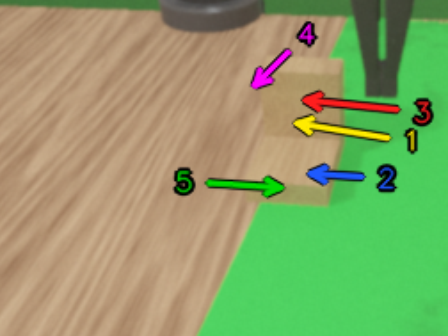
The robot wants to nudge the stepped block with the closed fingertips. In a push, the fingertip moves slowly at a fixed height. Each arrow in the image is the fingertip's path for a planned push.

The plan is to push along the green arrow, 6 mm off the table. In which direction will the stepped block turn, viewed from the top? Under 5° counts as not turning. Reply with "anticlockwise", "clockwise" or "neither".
anticlockwise
